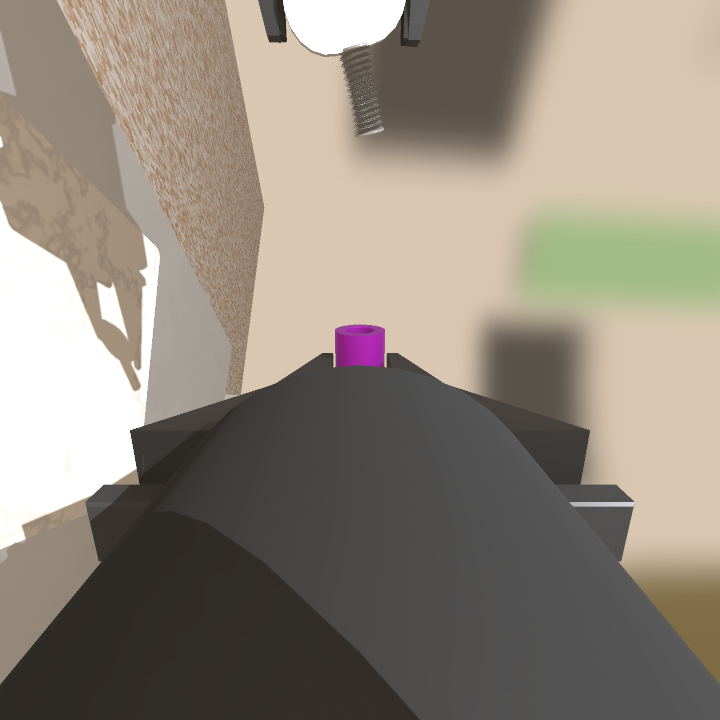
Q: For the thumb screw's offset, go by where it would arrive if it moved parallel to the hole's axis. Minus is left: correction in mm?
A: -3.2 mm

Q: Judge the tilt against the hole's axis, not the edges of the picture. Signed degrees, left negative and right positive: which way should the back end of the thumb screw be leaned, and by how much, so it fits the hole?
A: +13°

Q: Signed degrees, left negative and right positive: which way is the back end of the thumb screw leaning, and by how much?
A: -13°

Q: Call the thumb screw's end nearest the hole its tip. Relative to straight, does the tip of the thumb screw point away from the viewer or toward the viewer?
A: away

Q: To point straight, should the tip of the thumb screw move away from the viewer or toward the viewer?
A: toward
